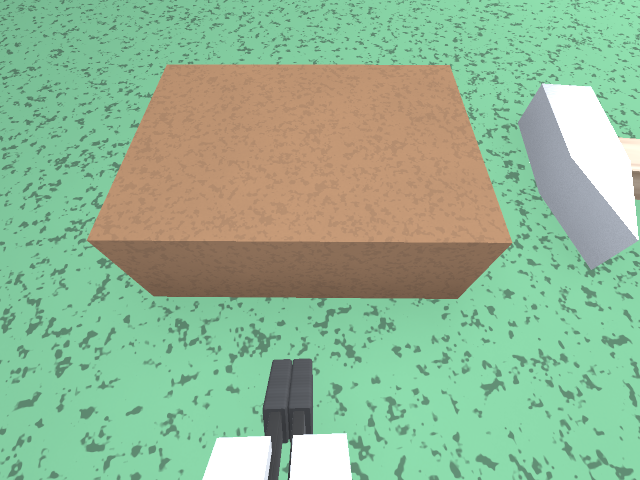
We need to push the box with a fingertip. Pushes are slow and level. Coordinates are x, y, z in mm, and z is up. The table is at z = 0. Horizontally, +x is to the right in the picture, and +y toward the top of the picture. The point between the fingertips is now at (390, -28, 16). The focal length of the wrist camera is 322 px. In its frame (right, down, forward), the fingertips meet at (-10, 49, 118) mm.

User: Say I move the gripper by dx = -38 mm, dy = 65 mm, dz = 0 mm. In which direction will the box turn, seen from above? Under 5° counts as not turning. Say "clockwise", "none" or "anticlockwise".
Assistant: clockwise
